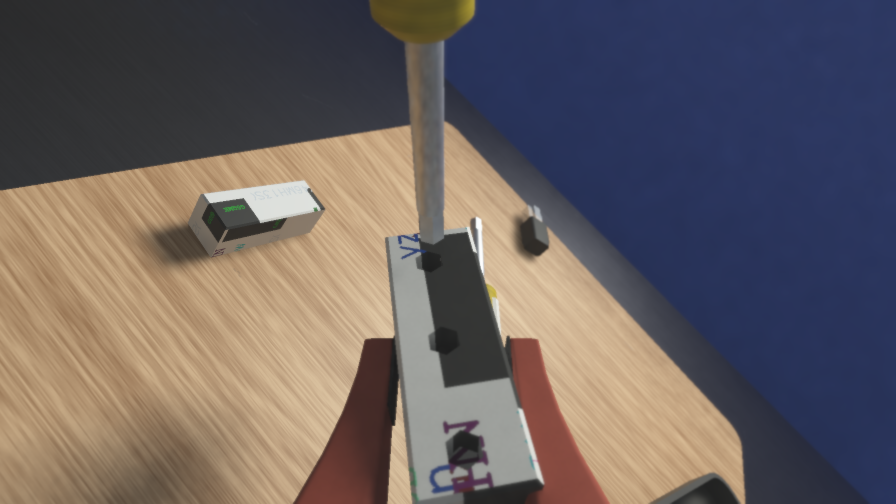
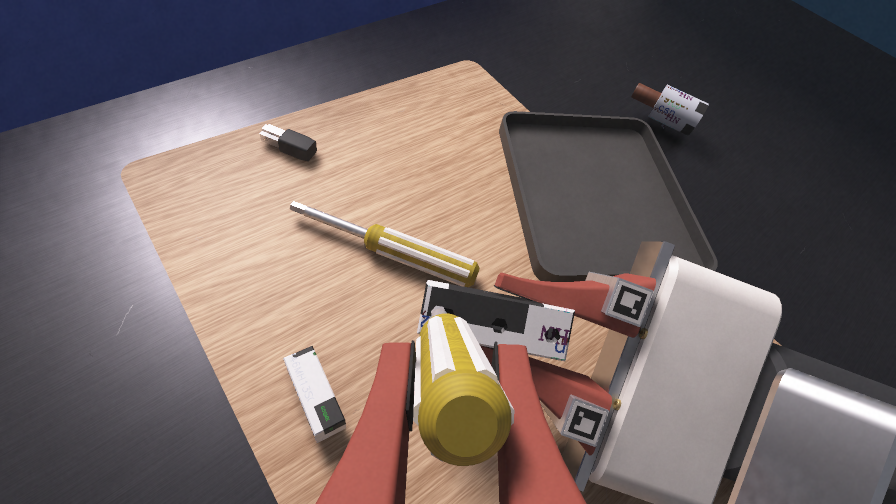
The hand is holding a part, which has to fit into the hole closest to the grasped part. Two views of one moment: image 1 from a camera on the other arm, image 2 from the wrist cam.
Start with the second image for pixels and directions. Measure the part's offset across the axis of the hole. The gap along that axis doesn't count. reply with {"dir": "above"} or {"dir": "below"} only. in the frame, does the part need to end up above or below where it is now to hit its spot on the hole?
{"dir": "below"}

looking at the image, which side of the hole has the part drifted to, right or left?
left

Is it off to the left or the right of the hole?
left

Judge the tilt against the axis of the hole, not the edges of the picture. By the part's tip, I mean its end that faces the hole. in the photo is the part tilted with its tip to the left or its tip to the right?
left
